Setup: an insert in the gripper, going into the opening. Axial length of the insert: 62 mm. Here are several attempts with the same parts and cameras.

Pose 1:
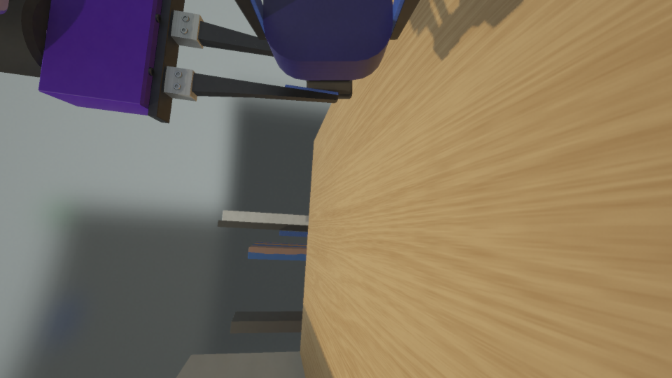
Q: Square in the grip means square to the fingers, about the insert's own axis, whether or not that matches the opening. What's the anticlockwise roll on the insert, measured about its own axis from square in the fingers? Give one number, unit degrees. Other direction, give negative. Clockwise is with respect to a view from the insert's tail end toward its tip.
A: 0.0
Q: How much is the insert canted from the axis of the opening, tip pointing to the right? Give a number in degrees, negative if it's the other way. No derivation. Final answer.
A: 0.1
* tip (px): [329, 70]
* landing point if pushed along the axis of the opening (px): [329, 70]
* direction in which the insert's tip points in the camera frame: [-0.01, 0.01, 1.00]

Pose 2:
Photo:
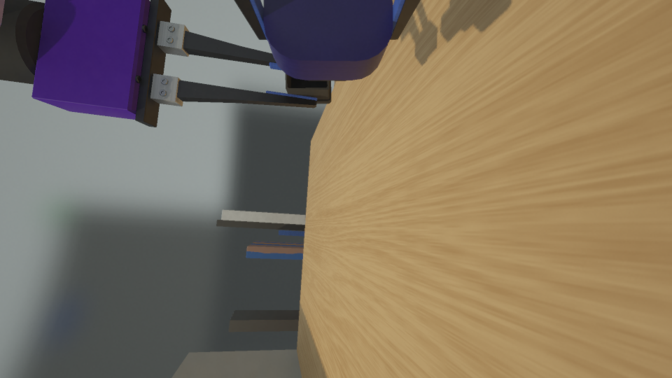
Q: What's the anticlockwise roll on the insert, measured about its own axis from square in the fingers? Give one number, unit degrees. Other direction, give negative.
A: 0.0
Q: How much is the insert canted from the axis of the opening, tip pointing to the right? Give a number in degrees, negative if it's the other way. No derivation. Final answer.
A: -1.7
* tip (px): [326, 71]
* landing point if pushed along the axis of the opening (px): [327, 78]
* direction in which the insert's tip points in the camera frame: [-0.05, 0.02, 1.00]

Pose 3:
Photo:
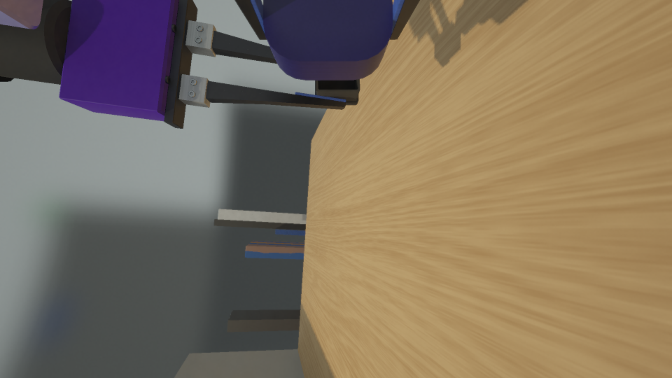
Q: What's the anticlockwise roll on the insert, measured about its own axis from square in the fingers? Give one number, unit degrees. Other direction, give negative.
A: 0.0
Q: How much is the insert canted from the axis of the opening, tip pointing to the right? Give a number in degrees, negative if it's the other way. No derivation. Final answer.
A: 1.0
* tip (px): [329, 70]
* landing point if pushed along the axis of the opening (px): [329, 76]
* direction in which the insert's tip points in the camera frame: [-0.01, 0.01, 1.00]

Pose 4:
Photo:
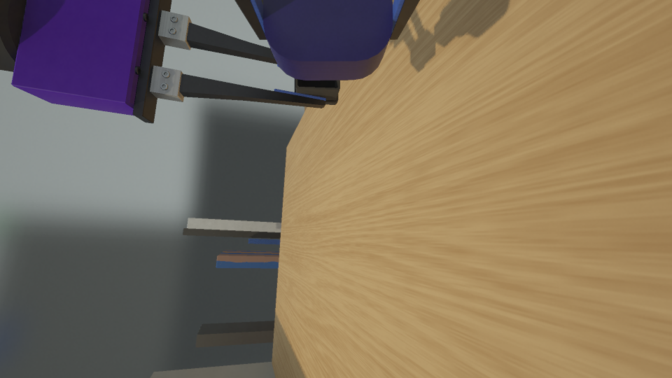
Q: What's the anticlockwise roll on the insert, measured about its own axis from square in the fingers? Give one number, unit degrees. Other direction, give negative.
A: 0.0
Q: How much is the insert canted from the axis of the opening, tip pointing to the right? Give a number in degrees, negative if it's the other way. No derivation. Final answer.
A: 5.5
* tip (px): [329, 70]
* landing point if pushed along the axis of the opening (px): [328, 76]
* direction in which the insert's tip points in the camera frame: [-0.01, 0.01, 1.00]

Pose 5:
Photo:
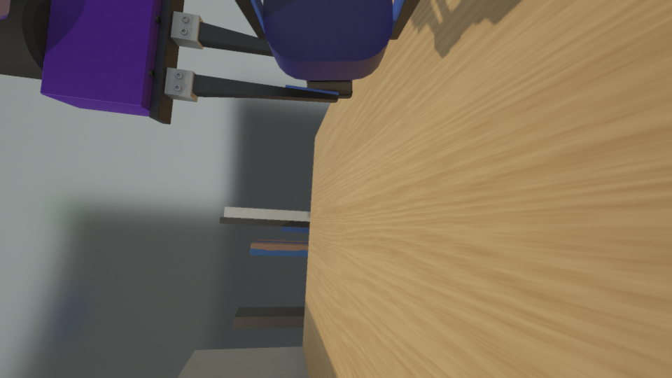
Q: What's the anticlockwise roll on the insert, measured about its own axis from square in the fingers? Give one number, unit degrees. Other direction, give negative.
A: 0.3
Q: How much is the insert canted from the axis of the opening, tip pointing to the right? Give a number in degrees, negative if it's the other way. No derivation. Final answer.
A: -0.2
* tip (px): [329, 70]
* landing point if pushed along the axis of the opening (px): [329, 70]
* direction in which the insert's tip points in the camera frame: [-0.01, 0.01, 1.00]

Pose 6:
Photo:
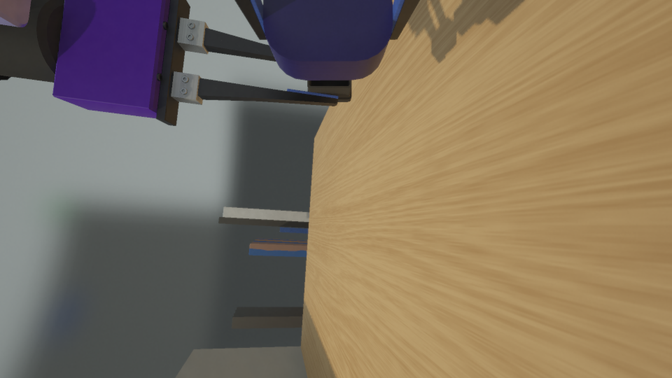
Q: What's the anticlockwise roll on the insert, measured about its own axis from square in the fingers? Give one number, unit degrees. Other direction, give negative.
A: 0.0
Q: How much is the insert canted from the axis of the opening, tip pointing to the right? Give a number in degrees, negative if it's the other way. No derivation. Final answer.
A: 0.0
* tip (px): [329, 70]
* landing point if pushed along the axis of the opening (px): [329, 75]
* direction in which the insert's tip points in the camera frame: [-0.01, 0.01, 1.00]
